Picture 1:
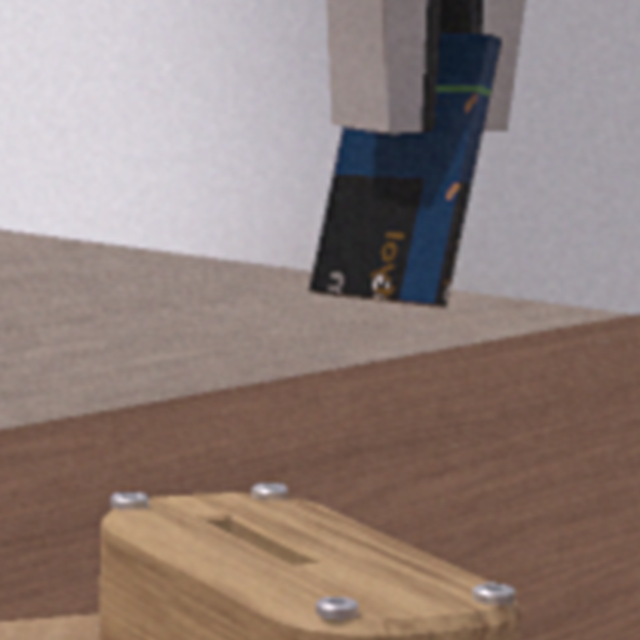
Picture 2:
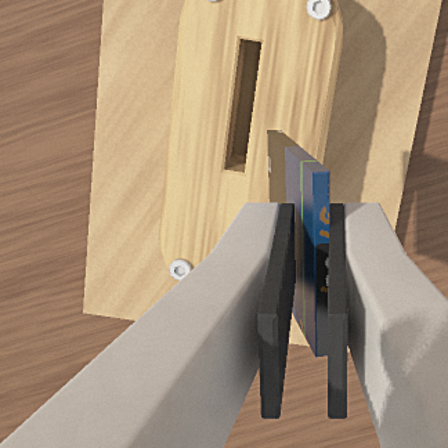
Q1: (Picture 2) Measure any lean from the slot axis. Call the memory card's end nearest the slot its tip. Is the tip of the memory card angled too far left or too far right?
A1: Too far left
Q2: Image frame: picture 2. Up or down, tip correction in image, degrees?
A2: Up 4°
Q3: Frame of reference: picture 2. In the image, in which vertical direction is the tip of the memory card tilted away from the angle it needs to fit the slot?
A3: Down
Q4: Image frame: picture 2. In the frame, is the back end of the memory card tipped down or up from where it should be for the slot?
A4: up
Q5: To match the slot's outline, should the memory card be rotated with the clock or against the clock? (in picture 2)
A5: with
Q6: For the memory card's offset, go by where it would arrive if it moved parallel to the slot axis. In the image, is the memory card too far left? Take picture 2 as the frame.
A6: No
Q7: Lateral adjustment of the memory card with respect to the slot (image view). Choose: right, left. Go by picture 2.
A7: Left
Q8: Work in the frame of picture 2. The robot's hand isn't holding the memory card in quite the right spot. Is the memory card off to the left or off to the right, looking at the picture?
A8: It's off to the right.
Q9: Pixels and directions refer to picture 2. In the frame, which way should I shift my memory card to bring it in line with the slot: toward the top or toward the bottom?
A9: top
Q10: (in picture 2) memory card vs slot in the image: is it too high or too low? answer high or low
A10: low
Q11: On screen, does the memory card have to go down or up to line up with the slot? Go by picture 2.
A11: Up
